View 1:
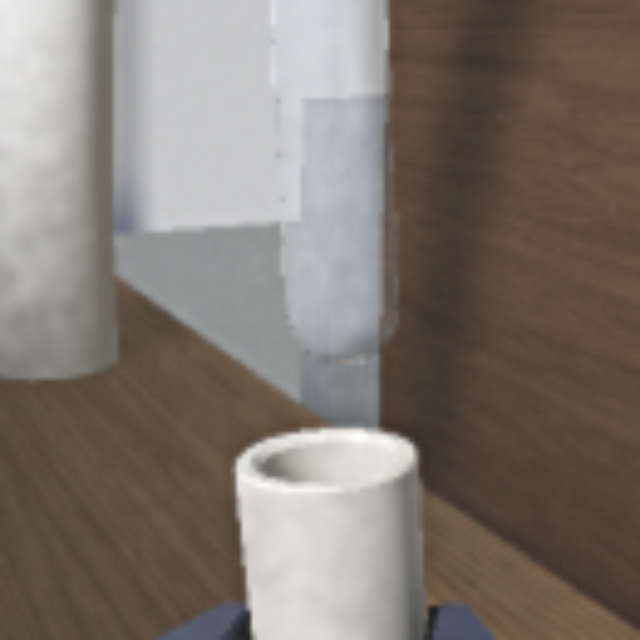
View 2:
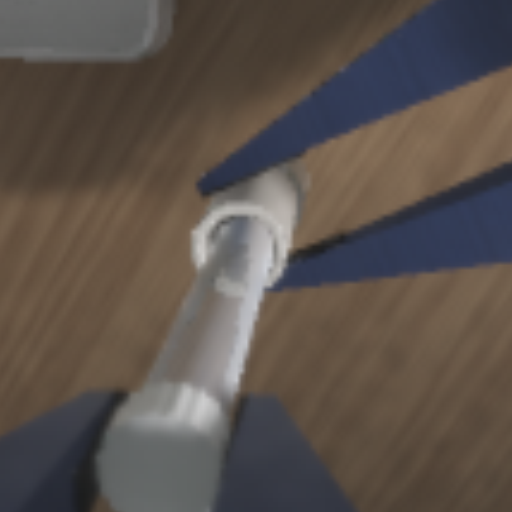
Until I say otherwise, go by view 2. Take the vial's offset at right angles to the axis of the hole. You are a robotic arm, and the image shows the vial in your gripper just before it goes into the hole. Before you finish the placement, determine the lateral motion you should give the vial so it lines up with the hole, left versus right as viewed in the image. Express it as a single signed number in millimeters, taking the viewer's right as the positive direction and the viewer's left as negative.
-2.7 mm

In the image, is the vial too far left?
No

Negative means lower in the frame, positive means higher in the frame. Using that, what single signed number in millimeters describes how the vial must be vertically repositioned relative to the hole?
-4.7 mm
